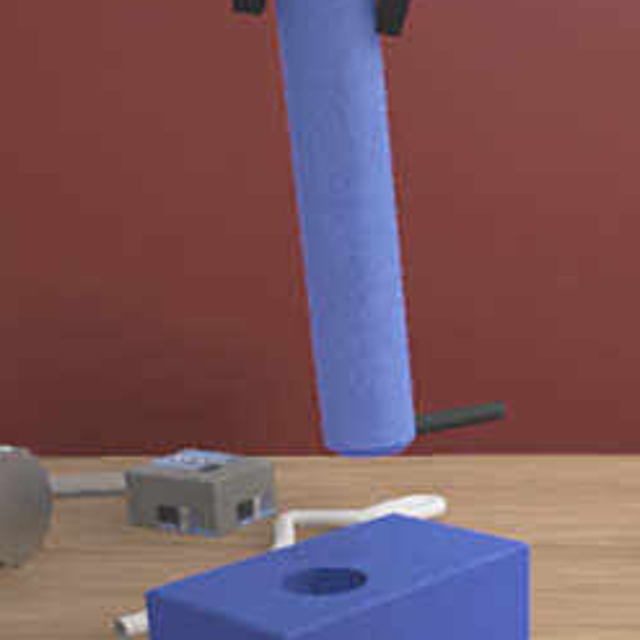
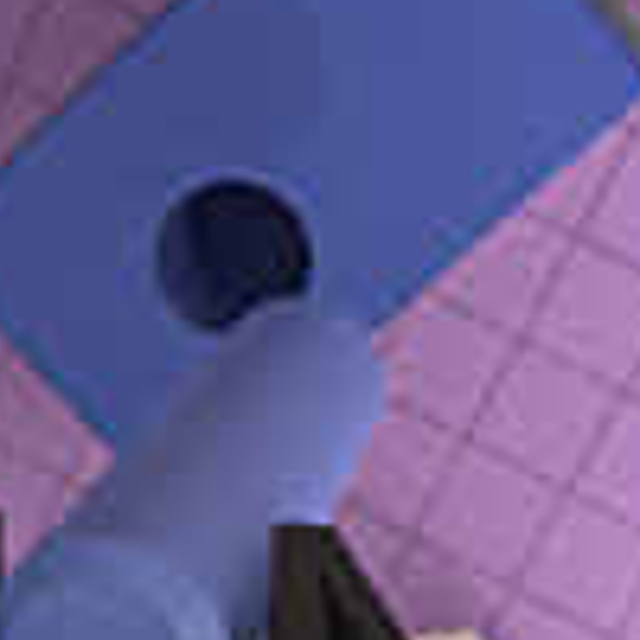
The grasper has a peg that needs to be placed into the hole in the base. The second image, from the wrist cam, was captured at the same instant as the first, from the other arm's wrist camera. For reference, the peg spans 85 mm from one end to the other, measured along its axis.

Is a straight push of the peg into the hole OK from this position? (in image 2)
Not yet. Tilt the peg's rear end 2.9 degrees right, pivoting on its leading end. Move the peg 9.3 mm left and 6.1 mm up in the image. Then push it straight in.
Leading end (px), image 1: (371, 450)
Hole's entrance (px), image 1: (324, 580)
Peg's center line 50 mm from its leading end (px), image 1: (339, 140)
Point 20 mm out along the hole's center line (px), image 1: (317, 472)
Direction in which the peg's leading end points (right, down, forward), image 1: [0.05, 0.94, 0.33]
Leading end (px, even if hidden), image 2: (303, 379)
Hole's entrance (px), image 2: (232, 259)
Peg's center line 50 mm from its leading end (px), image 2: (203, 520)
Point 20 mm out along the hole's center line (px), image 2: (206, 296)
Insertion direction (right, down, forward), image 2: [0.18, -0.28, 0.94]
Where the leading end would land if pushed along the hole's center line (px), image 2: (326, 325)
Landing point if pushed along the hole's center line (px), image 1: (377, 589)
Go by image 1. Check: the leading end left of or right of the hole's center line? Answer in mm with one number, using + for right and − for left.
+9.2
